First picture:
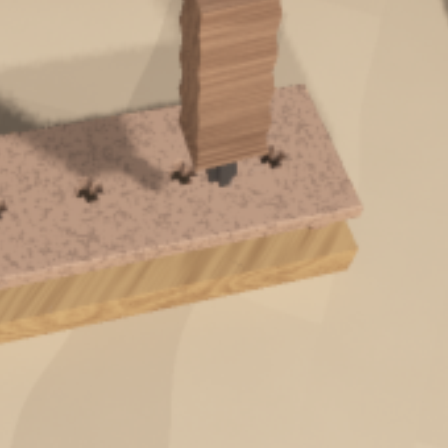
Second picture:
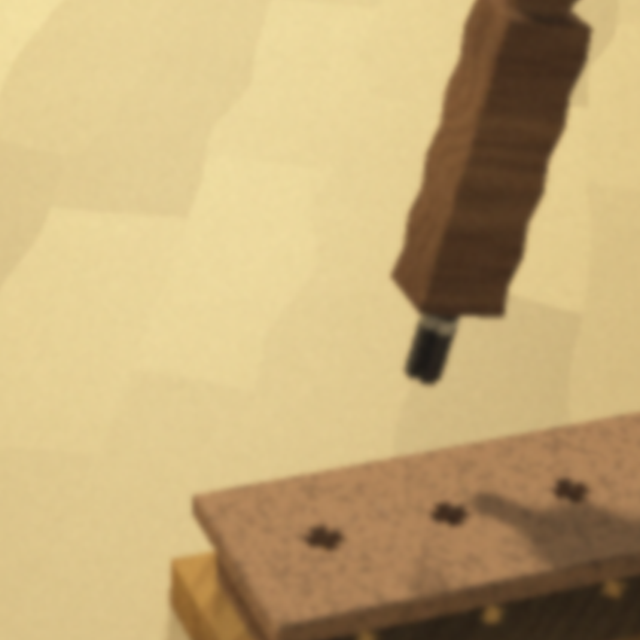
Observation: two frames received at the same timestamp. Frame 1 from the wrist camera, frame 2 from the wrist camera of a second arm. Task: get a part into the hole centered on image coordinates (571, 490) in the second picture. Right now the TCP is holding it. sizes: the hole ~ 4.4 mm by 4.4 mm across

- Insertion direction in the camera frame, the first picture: [-0.17, 0.55, 0.82]
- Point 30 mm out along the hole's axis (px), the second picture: (602, 271)
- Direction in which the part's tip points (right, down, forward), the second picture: [-0.19, 0.89, 0.42]
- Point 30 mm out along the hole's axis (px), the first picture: (119, 69)

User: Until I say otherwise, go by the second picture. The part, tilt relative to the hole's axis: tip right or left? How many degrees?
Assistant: Left, 10 deg
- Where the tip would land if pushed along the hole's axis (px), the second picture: (412, 466)
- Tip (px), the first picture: (221, 175)
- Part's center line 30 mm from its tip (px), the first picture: (227, 57)
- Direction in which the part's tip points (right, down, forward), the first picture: [0.02, 0.50, 0.86]
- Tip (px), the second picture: (421, 376)

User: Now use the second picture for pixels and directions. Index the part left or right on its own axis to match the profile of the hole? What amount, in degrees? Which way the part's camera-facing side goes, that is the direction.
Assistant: Hard to tell from this view: somewhere between 18 deg left and 11 deg right. A closer look or another angle would help.
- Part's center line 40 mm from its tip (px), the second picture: (518, 64)
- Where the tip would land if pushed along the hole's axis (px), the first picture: (203, 222)

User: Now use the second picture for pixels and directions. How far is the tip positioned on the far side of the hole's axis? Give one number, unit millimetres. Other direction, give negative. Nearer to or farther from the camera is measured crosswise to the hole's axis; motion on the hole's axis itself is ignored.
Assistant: 0
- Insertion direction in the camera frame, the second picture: [0.00, 0.87, 0.49]
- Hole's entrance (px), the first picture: (88, 189)

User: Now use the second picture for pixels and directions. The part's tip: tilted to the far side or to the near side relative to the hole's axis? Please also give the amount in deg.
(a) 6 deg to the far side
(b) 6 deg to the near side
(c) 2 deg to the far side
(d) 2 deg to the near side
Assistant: b

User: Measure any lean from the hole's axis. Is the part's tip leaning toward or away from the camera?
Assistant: It's leaning toward the camera.
